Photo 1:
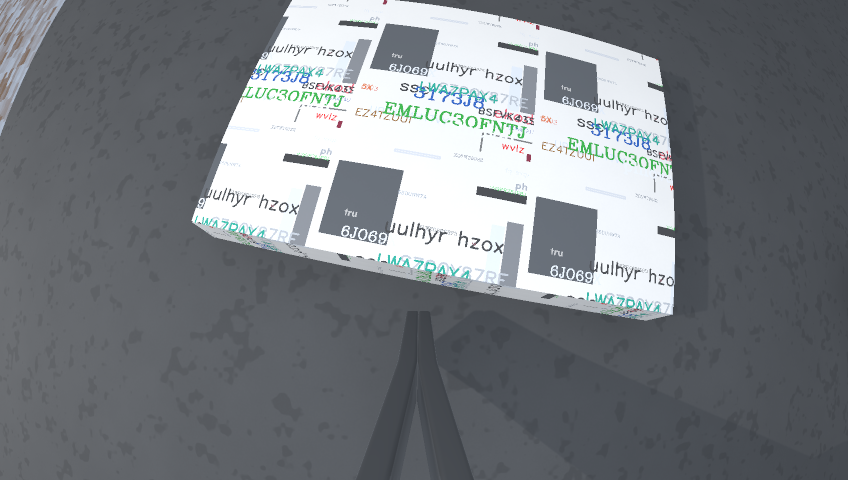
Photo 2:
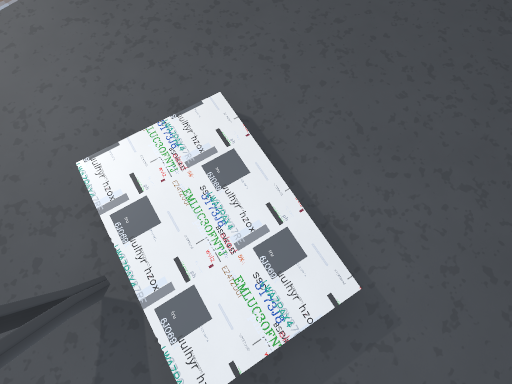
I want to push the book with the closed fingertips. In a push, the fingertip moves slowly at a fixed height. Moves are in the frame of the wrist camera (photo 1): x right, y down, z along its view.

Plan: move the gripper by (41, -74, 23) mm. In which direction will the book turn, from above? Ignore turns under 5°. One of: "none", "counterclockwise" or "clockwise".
counterclockwise

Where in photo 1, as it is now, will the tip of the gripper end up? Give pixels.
(512, 151)

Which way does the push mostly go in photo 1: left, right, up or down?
up

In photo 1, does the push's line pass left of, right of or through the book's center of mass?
Right of it

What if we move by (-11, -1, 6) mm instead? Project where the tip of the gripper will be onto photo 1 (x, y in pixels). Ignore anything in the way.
(391, 326)

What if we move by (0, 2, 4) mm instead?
(418, 335)
